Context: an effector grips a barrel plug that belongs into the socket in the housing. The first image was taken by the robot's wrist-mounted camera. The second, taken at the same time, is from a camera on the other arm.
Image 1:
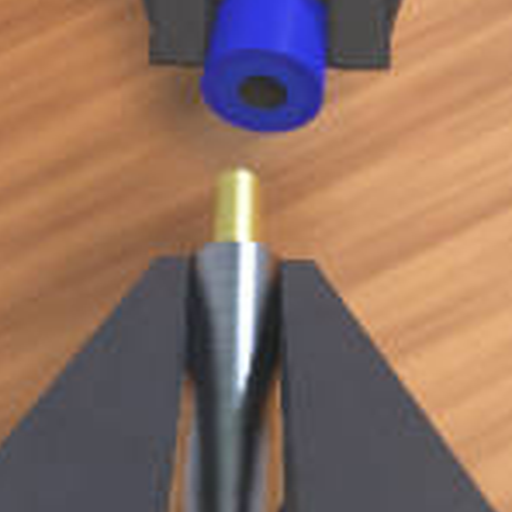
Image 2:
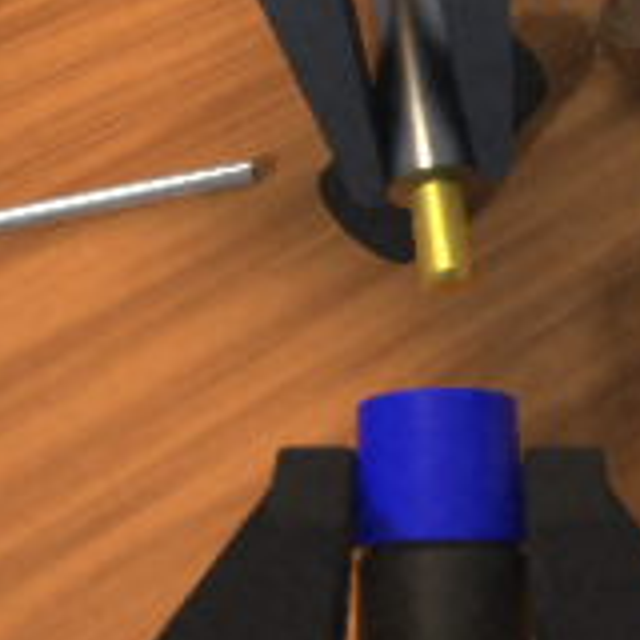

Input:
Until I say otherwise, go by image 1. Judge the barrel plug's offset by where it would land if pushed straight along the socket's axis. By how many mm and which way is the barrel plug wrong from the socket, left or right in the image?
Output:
1.0 mm left
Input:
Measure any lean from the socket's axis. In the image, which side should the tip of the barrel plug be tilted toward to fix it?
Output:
Right
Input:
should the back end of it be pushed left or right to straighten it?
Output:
left
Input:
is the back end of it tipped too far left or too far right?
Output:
right
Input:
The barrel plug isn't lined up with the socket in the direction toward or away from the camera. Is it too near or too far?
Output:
Too far
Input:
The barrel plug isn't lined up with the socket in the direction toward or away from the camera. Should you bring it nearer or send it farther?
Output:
Nearer
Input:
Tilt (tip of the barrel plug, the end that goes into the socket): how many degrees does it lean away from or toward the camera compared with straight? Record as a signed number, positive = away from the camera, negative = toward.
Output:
-5°
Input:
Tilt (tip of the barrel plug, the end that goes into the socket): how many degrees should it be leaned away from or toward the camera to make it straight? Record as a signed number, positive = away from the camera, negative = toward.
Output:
5°
